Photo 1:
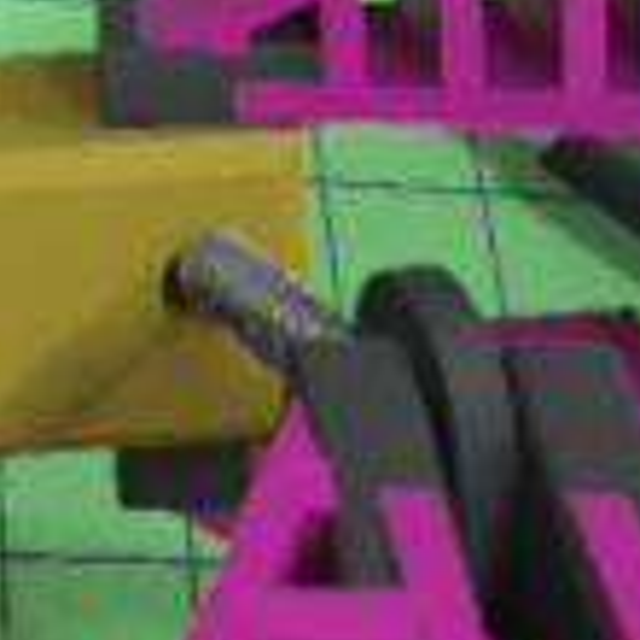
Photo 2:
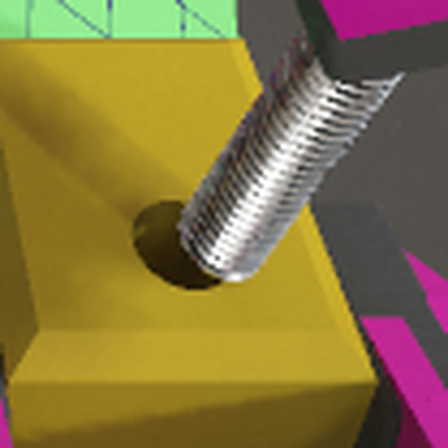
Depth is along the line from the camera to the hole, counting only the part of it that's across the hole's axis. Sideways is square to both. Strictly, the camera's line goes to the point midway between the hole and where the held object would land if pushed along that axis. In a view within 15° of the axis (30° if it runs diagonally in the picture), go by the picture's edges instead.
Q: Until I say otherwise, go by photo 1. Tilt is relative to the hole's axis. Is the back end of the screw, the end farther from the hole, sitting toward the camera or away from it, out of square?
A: Toward the camera
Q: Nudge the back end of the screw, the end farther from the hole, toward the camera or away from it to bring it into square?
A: Away from it
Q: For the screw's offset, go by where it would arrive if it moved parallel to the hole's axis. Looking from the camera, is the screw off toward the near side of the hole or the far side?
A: Near side
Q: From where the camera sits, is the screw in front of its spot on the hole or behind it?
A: in front
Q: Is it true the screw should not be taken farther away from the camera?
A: No
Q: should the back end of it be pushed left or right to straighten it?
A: left
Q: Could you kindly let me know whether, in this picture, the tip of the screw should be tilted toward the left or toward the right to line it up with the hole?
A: The tip should be tilted toward the right.
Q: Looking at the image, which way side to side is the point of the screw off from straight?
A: Left
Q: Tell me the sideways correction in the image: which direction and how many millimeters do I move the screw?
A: Left, 1 mm
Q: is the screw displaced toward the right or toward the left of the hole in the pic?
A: toward the right
